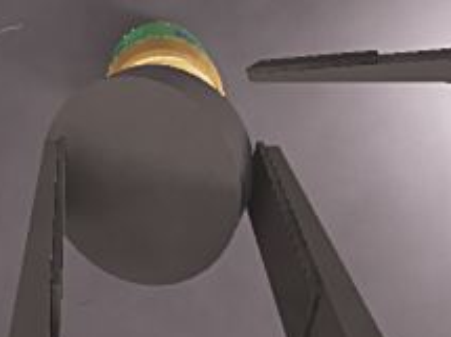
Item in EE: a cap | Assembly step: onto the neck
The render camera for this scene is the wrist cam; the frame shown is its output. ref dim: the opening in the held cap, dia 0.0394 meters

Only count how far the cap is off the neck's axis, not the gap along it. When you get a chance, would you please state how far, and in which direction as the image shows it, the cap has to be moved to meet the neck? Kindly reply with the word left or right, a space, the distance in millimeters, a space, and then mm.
right 2.9 mm
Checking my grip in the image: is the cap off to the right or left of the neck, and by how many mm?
Left, 2.9 mm
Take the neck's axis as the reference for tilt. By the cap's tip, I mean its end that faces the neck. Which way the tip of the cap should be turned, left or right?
It should be turned to the left.
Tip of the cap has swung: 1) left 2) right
2
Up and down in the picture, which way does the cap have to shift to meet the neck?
Down
